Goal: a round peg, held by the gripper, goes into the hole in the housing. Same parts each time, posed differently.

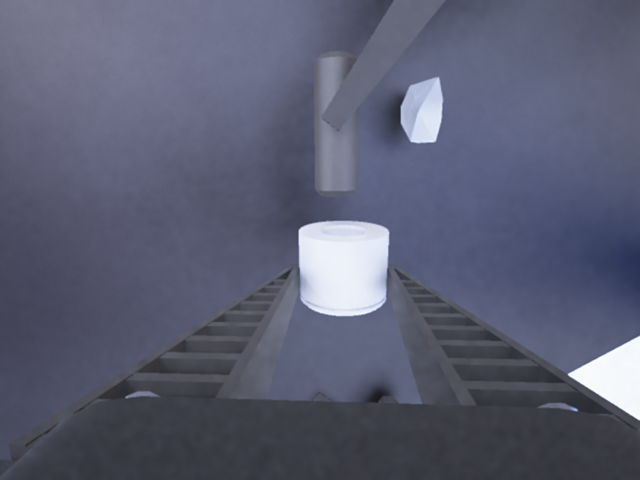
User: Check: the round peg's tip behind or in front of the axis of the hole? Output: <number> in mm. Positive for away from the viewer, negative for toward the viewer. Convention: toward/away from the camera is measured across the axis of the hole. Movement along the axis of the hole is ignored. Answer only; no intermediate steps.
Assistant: -0.3
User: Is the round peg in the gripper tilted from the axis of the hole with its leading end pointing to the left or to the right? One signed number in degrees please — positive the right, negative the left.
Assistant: 0.3
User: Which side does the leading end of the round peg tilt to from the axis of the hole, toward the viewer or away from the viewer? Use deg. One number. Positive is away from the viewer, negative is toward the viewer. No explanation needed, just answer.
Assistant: -3.3
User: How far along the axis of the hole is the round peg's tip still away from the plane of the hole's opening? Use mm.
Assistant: 11.5 mm

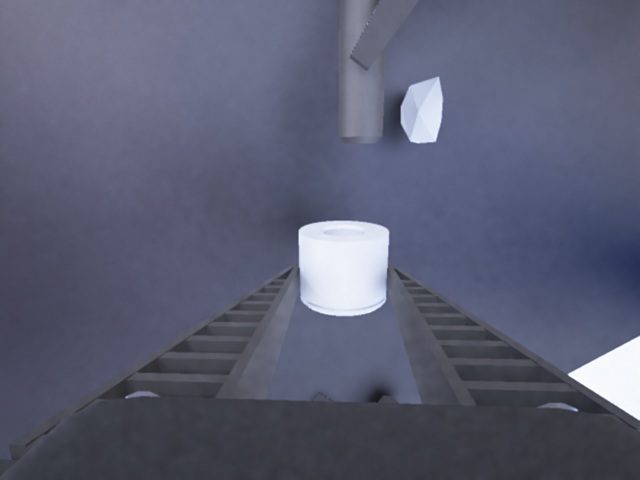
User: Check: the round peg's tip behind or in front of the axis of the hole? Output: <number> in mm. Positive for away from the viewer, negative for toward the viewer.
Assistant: 2.4
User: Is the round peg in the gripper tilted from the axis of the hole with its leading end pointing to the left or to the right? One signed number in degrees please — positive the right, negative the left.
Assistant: 0.0
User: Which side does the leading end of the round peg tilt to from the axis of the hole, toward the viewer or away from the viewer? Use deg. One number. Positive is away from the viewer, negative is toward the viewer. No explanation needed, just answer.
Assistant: 0.0
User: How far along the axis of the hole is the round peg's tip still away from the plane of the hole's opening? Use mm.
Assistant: 27.8 mm

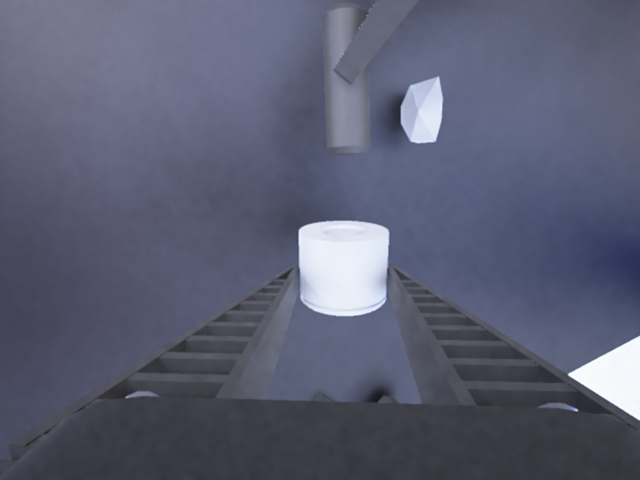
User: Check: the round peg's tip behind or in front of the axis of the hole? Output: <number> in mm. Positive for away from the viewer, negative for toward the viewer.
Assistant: 1.5
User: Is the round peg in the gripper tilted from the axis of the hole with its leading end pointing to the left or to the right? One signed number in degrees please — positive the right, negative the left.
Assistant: 2.6
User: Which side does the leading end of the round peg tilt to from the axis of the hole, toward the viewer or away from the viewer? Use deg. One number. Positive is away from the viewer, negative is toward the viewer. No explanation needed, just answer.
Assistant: -4.8
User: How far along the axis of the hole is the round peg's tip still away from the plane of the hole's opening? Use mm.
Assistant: 24.6 mm

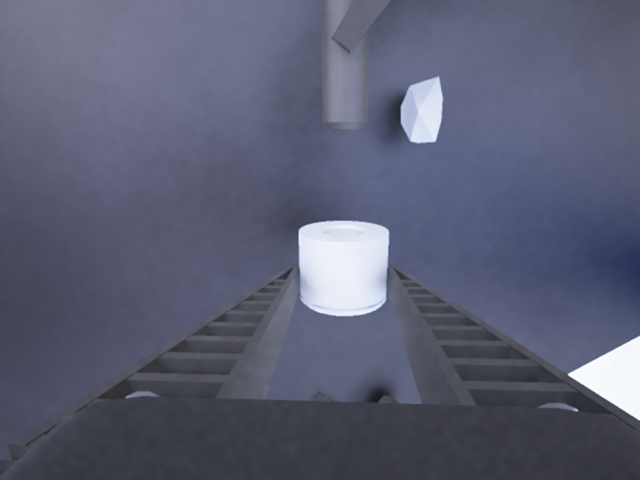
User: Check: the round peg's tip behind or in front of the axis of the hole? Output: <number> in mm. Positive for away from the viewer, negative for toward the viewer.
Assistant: 0.0
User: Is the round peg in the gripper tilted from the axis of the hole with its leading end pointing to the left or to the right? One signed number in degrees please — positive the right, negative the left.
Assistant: 0.0
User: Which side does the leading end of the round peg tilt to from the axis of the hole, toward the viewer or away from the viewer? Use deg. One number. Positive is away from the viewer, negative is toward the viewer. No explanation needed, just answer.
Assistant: 0.0
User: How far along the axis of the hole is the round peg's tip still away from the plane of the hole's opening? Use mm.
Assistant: 31.9 mm

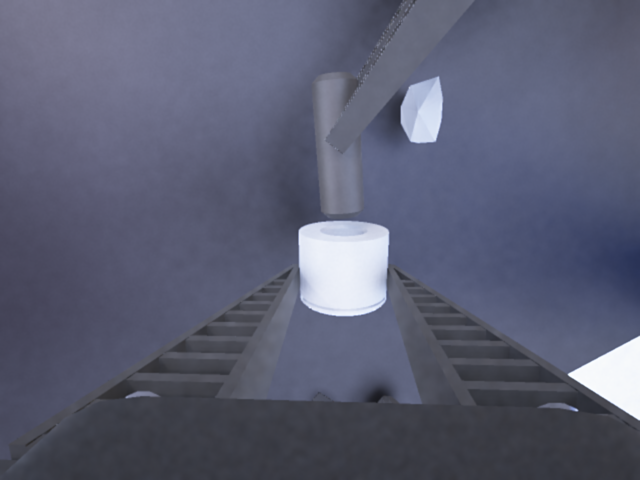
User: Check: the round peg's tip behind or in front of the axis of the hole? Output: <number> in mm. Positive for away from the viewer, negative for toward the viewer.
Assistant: -2.5
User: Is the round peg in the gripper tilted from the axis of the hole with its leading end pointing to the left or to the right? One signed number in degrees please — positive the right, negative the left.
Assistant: 4.0
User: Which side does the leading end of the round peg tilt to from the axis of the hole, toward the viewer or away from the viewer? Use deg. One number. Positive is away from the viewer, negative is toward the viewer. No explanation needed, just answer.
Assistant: 0.7
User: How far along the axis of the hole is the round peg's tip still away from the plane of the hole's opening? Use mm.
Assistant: 5.5 mm

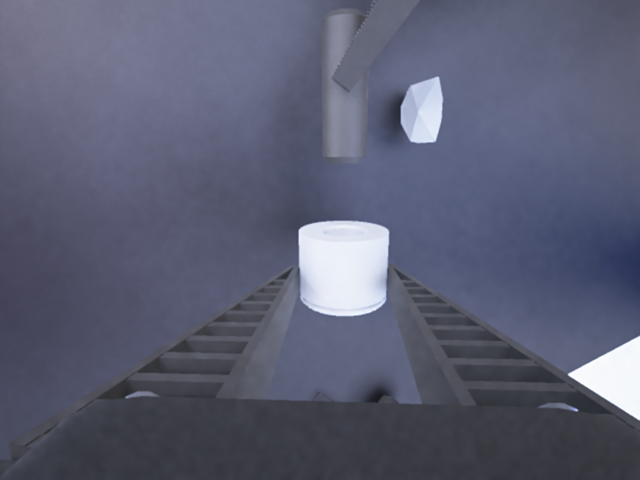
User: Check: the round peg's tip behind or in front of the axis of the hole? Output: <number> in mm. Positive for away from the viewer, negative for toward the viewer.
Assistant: -0.1
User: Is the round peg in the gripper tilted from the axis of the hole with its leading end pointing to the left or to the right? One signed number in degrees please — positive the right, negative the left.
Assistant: 0.3
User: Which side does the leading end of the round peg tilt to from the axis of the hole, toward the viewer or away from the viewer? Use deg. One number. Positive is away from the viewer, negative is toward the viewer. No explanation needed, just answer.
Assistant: -0.2
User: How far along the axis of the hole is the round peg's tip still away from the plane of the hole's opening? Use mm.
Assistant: 21.9 mm

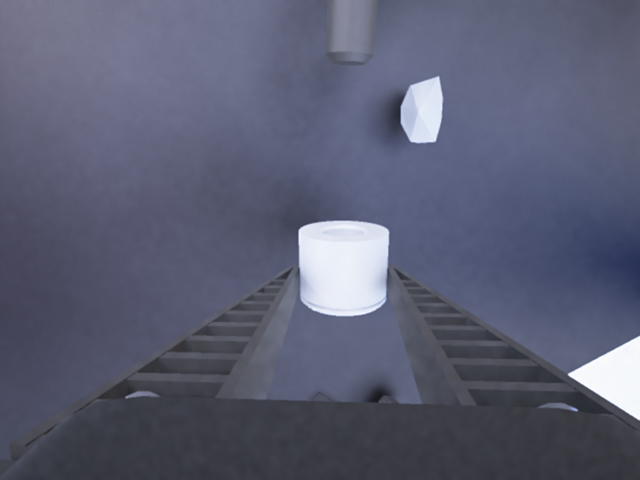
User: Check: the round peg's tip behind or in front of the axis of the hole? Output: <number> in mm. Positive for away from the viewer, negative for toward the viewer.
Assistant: -2.9
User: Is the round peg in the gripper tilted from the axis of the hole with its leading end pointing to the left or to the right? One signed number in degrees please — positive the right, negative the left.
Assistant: -2.9
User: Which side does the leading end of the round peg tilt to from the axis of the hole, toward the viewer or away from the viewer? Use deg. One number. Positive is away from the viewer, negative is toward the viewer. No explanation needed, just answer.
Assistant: 4.1
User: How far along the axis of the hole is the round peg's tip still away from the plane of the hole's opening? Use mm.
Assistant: 50.1 mm

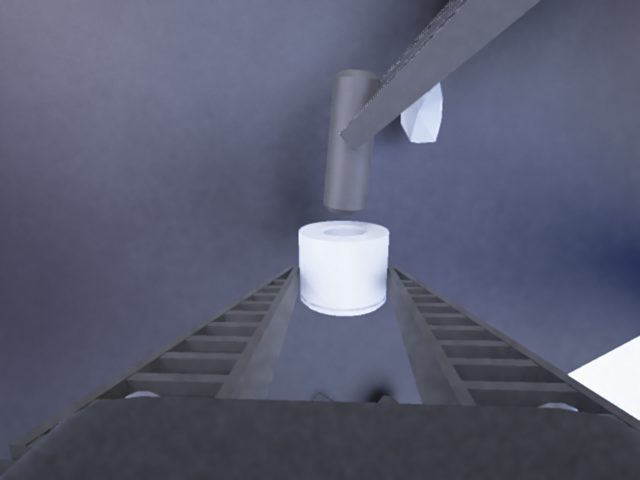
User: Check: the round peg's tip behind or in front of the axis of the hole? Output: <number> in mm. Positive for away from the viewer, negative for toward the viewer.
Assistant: 0.0
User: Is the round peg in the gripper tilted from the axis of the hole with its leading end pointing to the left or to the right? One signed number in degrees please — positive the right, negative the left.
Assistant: -5.0
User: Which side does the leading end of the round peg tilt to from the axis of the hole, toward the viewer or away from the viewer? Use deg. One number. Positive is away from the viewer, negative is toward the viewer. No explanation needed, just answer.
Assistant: 2.9
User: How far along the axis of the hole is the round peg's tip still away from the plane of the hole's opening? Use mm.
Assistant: 6.4 mm
